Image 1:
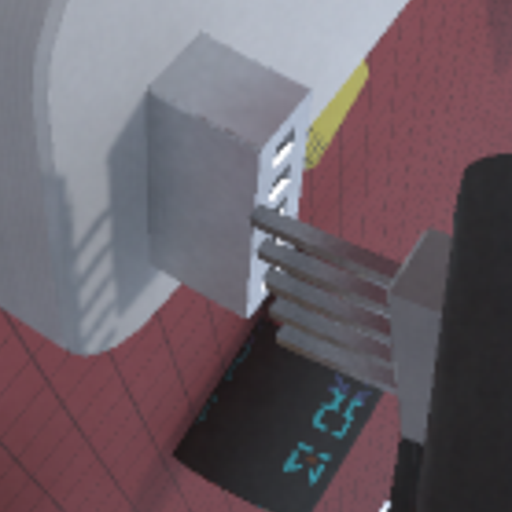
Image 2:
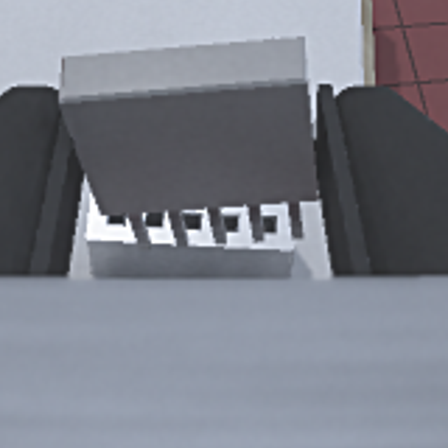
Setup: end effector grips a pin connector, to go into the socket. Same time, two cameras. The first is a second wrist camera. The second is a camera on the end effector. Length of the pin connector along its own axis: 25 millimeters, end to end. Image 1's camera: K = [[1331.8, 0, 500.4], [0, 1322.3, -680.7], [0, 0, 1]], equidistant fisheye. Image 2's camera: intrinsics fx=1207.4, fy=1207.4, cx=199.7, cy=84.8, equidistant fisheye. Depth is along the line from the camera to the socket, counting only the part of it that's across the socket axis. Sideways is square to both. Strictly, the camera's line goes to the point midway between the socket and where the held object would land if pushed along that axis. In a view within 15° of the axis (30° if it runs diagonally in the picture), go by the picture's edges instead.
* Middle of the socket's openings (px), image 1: (277, 214)
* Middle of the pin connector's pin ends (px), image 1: (268, 278)
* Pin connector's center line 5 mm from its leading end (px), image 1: (348, 314)
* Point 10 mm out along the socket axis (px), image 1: (439, 293)
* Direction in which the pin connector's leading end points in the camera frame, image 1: [-0.91, -0.14, 0.38]
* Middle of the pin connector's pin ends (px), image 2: (221, 240)
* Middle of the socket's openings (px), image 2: (191, 220)
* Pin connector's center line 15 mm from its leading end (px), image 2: (199, 146)
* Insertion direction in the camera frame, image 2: [0.00, 0.62, 0.79]
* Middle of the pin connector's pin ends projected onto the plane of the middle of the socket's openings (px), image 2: (220, 246)
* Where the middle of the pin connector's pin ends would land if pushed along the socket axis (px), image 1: (250, 269)

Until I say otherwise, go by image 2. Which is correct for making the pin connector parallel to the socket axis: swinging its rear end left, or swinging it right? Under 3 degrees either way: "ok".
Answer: Right

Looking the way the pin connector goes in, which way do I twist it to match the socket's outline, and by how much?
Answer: Clockwise, 3°

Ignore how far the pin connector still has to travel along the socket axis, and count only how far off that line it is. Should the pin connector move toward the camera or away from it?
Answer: away

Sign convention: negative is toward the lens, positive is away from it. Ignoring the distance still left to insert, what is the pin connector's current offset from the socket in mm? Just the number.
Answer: -2.7
